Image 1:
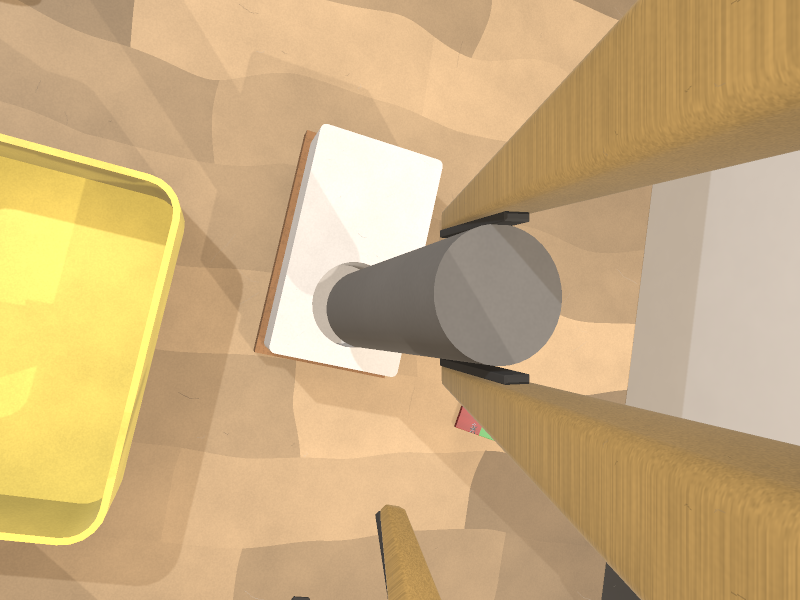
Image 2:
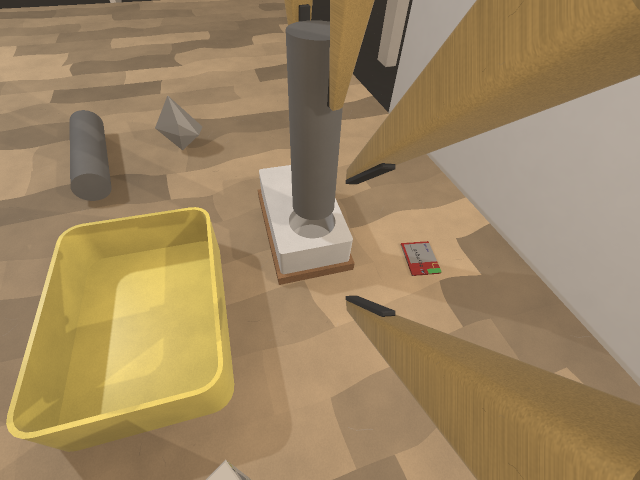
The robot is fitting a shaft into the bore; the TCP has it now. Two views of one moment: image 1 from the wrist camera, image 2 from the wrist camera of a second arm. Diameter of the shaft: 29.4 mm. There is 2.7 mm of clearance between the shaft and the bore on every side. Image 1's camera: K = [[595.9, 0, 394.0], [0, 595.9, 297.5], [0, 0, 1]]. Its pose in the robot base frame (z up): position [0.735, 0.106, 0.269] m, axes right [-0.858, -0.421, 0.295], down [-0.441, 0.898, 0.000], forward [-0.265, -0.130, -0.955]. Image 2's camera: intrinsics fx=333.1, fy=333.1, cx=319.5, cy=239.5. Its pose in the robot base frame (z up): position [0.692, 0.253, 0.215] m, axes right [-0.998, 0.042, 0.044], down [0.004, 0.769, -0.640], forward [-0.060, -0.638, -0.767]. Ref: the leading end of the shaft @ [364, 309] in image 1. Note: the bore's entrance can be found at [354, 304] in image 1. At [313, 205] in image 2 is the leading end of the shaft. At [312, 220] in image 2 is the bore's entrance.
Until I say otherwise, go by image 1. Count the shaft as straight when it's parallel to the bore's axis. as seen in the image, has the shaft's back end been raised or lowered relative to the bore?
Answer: it's been raised.

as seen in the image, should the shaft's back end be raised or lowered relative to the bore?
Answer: it should be lowered.

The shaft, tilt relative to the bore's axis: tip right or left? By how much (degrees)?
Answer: Left, 1°

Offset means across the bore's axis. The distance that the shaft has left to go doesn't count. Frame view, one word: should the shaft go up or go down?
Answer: up
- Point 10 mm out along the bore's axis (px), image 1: [360, 305]
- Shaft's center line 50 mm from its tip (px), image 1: [407, 304]
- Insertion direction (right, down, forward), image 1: [-0.30, 0.00, 0.96]
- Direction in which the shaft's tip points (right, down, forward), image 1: [-0.30, 0.05, 0.95]
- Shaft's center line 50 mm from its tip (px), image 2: [314, 142]
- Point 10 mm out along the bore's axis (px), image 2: [312, 211]
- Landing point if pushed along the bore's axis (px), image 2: [312, 221]
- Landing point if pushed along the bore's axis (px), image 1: [354, 308]

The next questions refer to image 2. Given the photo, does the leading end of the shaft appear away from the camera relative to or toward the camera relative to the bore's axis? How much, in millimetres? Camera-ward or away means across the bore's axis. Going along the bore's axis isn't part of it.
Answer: Toward, 1 mm

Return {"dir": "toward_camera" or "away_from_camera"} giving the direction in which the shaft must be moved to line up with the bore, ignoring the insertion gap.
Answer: {"dir": "away_from_camera"}
